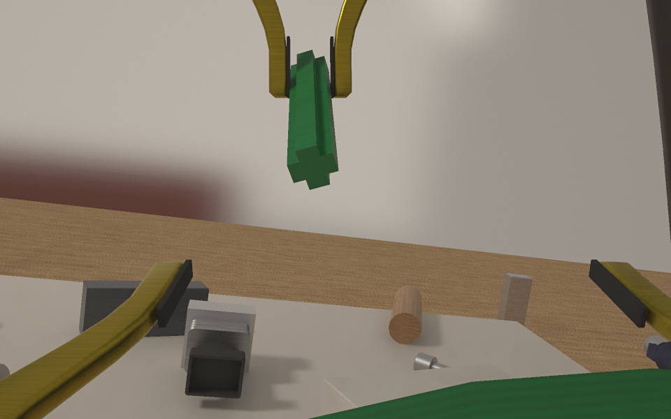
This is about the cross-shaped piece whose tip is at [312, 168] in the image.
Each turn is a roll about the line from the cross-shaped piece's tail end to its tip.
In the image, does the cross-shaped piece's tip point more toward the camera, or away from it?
toward
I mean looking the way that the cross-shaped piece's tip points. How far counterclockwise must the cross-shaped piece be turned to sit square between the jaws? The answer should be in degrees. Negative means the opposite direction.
17
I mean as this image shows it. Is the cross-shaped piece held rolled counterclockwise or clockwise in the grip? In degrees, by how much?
counterclockwise, 17°
